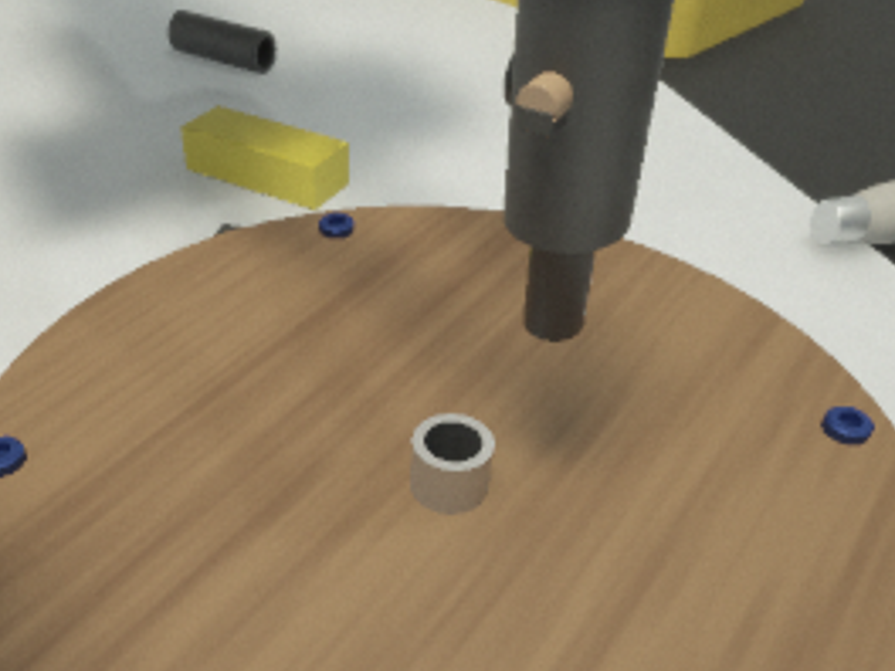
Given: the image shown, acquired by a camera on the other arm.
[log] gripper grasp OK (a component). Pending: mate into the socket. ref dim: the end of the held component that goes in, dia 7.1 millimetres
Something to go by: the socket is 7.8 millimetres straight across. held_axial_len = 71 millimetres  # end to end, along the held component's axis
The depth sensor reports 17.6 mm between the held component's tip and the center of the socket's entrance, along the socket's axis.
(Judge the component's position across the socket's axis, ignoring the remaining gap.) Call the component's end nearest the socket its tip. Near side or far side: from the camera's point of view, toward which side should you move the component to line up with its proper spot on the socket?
Near side
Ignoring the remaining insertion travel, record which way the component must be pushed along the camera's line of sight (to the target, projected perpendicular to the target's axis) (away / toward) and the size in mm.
Toward, 3.9 mm
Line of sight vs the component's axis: 51.9 degrees
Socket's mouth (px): (453, 441)
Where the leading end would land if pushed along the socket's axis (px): (532, 432)
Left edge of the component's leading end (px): (522, 321)
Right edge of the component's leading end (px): (583, 325)
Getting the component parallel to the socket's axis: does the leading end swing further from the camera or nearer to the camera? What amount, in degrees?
2.9 degrees nearer
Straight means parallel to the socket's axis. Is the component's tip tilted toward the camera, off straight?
No.
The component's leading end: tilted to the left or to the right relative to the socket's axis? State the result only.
Right
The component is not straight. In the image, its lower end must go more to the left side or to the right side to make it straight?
left
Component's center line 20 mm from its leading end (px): (573, 166)
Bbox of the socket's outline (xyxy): [423, 421, 482, 462]
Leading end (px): (553, 323)
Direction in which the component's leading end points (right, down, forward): [0.07, 0.65, 0.75]
